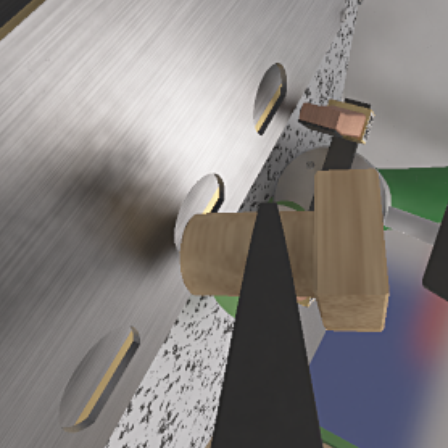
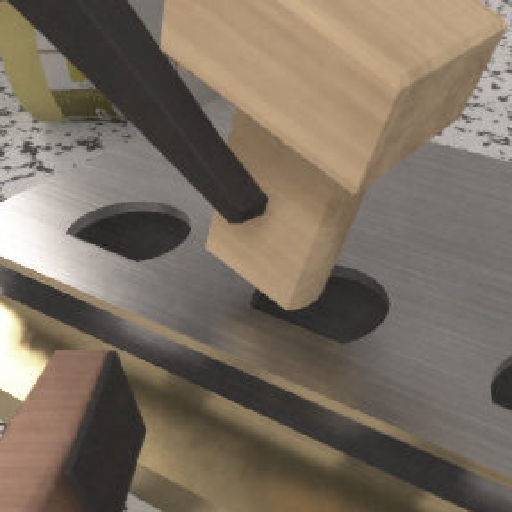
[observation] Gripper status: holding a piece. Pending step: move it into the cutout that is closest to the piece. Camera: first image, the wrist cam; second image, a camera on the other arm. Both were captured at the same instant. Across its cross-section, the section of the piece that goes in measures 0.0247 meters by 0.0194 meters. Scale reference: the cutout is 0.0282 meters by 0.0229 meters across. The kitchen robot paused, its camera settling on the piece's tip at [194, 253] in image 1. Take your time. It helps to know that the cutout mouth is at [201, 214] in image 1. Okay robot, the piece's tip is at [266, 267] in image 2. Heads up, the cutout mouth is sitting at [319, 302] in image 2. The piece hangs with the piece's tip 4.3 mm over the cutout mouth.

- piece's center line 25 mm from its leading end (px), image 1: [273, 253]
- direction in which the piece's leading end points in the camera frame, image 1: [-0.98, 0.05, 0.20]
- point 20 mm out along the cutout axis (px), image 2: [316, 209]
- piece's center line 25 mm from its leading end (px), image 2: [299, 164]
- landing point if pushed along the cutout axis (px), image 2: [268, 285]
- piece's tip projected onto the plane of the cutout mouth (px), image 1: [182, 248]

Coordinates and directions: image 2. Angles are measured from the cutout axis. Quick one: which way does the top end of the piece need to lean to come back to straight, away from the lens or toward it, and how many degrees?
Away from the lens, 13°

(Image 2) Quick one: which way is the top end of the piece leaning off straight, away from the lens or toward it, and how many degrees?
Toward the lens, 13°

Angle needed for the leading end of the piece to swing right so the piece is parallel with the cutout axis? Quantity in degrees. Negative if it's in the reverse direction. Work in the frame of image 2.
18

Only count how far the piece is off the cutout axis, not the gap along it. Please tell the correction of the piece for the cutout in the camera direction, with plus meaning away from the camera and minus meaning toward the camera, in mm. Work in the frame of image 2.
-7 mm

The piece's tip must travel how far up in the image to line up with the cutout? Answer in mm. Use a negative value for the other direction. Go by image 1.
12

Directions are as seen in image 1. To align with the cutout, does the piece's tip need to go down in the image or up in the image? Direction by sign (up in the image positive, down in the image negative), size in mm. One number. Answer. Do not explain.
12

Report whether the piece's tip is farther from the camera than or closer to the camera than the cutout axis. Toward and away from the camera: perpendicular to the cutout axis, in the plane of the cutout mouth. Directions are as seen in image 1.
closer

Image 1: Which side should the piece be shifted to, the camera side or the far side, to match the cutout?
The far side, 3 mm.
